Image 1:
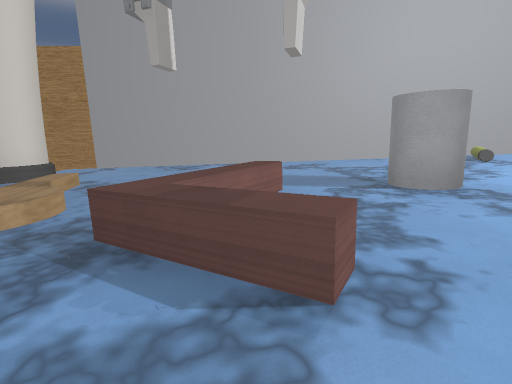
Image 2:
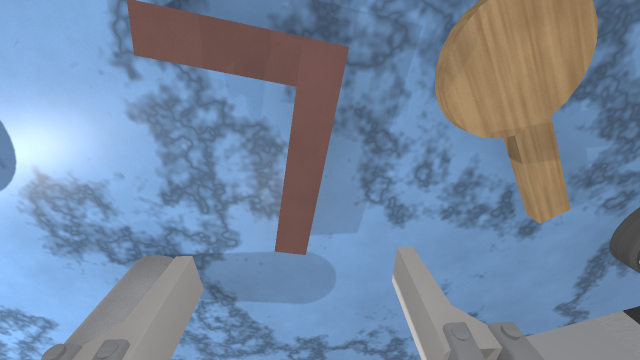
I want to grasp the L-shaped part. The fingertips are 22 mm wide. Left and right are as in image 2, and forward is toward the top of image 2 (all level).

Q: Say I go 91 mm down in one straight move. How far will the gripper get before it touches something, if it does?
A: All the way
